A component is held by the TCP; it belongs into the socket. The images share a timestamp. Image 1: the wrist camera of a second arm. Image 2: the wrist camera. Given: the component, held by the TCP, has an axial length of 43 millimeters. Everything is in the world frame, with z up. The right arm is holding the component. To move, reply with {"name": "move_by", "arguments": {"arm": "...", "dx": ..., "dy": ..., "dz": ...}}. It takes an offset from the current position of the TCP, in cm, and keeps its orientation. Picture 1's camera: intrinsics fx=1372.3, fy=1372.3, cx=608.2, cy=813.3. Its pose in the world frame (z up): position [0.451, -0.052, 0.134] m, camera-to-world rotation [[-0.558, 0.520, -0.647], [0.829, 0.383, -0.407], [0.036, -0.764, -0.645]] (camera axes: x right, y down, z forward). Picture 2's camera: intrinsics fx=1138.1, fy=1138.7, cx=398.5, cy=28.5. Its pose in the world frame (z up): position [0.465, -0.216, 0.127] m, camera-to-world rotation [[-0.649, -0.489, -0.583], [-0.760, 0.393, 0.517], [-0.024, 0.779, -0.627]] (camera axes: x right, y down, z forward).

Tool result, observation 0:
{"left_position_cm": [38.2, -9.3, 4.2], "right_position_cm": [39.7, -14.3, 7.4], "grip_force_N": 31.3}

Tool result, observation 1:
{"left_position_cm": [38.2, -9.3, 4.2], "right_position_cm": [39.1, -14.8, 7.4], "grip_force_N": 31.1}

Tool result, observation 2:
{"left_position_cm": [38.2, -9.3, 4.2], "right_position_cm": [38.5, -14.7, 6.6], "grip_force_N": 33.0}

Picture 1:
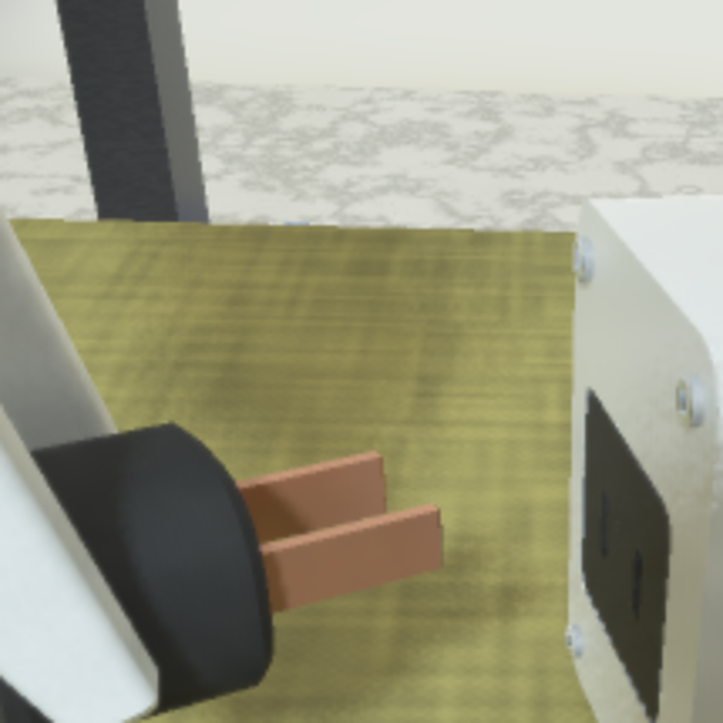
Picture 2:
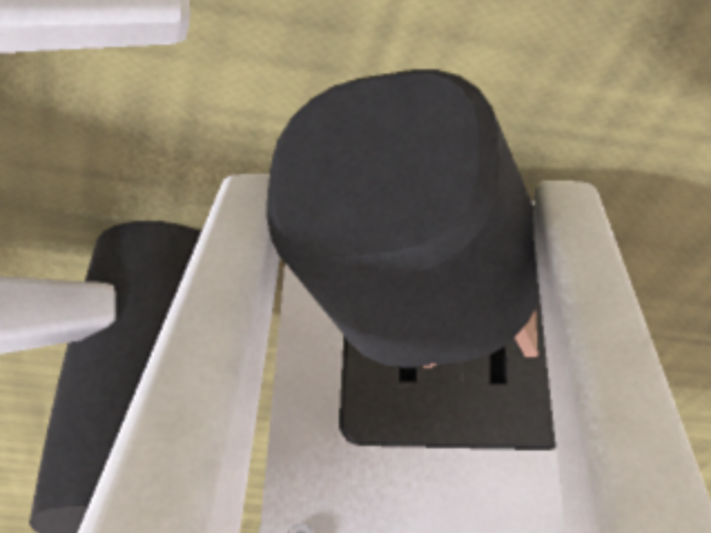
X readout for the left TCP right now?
38.2 cm
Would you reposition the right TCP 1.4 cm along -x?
{"name": "move_by", "arguments": {"arm": "right", "dx": -1.4, "dy": 0.0, "dz": 0.0}}
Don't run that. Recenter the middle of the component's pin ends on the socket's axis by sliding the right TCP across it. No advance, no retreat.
{"name": "move_by", "arguments": {"arm": "right", "dx": 0.2, "dy": 0.2, "dz": -0.6}}
